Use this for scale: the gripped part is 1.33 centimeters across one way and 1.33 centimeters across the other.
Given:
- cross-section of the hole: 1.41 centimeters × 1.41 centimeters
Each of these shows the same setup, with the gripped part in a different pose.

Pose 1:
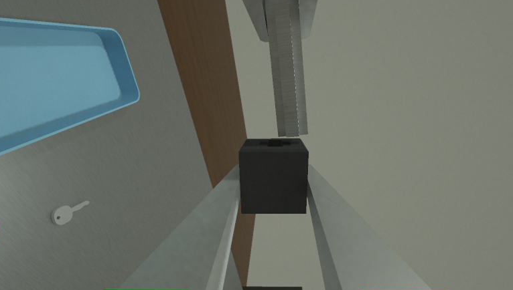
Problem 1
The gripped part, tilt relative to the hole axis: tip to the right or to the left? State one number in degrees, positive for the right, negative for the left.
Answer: 6
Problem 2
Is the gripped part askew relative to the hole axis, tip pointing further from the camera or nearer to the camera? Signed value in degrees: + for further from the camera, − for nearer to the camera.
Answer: -3
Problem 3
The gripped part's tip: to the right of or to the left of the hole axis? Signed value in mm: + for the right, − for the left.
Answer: 8.4
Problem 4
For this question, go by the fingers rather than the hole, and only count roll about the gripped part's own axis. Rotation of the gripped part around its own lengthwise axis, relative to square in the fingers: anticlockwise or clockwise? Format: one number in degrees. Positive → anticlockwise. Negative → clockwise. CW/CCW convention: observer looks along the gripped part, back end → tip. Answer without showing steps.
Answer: 4
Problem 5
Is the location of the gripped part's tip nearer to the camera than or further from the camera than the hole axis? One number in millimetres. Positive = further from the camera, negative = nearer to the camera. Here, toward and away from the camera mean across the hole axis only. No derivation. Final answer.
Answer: 1.4
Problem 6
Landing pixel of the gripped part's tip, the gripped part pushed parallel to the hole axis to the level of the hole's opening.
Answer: (293, 142)

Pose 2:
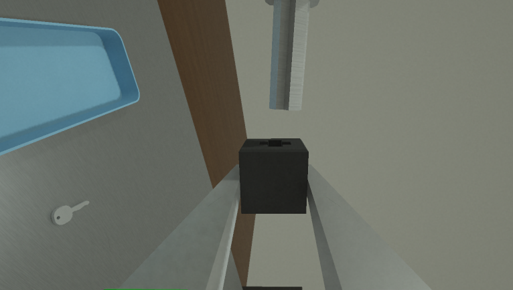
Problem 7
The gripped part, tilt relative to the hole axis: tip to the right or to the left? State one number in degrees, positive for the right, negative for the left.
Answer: -3
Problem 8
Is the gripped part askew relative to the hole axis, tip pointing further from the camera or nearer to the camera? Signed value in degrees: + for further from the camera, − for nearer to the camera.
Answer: 0
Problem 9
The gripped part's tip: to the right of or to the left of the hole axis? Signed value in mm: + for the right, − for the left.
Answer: 4.6
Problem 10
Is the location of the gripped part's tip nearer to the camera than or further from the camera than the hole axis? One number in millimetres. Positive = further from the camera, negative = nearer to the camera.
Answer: 0.5
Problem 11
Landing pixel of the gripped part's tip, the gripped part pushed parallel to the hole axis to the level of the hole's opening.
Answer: (284, 142)

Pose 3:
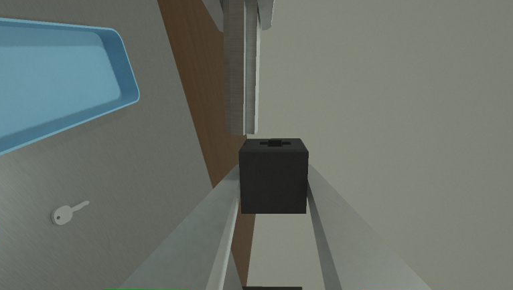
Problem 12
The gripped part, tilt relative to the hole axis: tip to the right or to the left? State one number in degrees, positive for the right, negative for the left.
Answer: -3
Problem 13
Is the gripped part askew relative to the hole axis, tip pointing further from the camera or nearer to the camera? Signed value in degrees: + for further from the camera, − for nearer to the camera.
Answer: 3
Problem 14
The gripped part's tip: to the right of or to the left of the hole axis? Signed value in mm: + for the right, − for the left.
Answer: -14.9
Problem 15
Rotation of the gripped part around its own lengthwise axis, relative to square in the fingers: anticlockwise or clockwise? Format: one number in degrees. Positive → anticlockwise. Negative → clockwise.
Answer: -3
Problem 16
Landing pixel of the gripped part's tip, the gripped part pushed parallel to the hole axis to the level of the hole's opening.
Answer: (242, 143)

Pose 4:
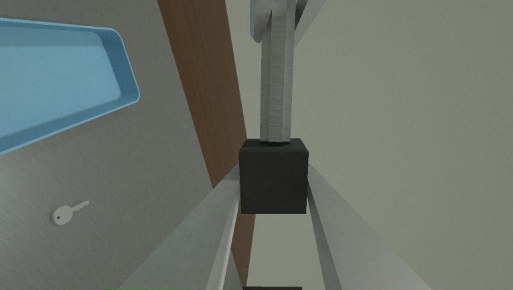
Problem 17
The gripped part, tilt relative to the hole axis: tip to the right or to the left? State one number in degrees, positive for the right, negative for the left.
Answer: -2
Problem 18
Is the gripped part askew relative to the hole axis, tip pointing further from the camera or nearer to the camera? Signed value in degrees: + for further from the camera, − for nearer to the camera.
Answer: -7
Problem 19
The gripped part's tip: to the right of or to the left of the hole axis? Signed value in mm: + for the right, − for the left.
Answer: 0.0
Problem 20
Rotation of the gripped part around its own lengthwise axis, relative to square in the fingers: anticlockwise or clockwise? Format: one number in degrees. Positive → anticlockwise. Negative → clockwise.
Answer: -29
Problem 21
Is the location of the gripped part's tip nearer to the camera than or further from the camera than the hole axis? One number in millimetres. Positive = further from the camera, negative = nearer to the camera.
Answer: -2.0
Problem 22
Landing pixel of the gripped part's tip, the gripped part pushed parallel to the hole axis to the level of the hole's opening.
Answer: (274, 143)

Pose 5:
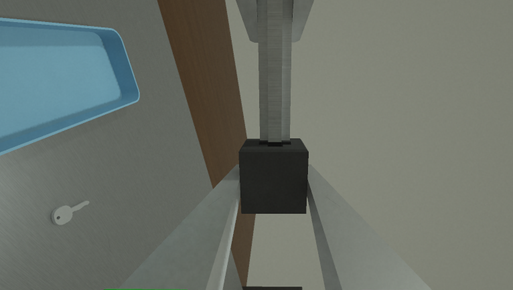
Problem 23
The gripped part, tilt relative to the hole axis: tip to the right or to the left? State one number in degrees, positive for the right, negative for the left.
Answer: 0
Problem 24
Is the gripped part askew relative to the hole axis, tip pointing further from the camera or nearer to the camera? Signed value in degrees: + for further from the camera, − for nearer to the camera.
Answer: 0
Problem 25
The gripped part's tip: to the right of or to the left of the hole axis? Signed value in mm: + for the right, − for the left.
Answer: 0.0
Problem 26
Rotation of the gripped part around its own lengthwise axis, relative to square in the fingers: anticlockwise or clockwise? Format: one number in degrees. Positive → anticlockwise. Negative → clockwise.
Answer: 0
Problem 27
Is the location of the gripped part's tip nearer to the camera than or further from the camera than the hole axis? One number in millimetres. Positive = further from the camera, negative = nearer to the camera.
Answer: 0.0
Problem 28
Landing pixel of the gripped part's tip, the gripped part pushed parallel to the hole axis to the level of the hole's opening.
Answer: (274, 142)

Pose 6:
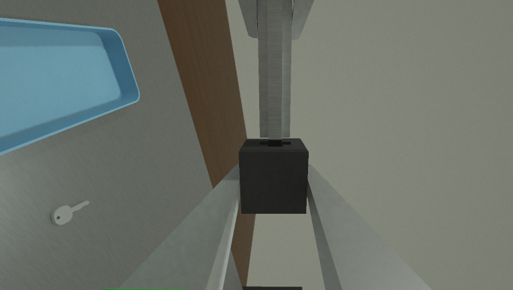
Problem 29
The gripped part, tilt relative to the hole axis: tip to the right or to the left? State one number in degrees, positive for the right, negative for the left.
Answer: 0
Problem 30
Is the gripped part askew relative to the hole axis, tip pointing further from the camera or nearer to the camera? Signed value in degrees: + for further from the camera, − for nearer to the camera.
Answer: 0
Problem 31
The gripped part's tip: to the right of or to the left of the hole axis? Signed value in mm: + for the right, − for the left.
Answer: 0.0
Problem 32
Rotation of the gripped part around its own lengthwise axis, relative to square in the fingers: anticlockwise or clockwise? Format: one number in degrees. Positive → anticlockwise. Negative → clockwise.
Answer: 0
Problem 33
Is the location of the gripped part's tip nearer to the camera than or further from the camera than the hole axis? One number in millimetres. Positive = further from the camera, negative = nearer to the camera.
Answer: 0.0
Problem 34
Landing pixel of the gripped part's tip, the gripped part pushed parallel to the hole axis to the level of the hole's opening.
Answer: (274, 142)

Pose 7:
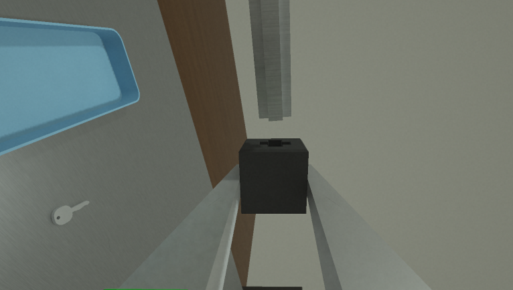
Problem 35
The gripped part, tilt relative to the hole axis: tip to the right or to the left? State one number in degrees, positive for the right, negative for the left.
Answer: 3
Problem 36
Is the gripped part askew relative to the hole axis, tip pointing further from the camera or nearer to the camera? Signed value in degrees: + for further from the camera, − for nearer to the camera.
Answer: 13
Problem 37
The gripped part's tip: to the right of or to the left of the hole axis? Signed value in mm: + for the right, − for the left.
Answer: 0.1
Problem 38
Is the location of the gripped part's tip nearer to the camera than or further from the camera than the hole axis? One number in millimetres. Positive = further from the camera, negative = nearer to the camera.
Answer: -5.0
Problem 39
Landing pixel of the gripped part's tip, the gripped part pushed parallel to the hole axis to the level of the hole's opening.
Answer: (274, 145)

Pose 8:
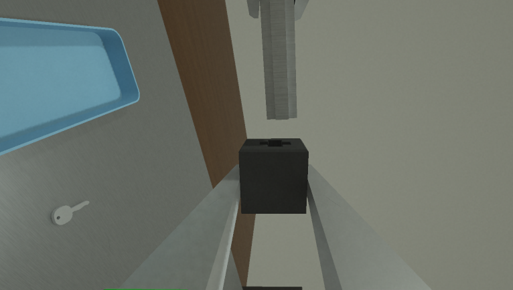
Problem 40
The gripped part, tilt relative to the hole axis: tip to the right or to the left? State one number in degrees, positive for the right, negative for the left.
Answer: 3
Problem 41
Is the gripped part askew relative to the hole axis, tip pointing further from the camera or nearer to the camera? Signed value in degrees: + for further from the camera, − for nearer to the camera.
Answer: 0
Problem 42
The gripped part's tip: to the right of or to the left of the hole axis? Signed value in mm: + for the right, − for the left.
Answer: 3.1
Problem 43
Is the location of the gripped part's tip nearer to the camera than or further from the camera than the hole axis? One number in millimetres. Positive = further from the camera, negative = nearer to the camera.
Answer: 1.8
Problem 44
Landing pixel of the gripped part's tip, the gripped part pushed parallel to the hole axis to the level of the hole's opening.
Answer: (281, 142)
